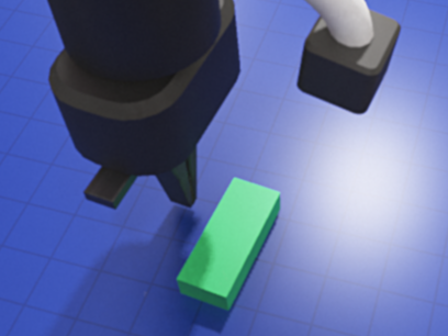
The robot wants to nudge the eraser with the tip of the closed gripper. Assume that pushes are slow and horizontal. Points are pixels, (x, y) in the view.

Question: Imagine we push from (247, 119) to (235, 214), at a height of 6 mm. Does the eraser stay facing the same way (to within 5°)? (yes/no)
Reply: yes
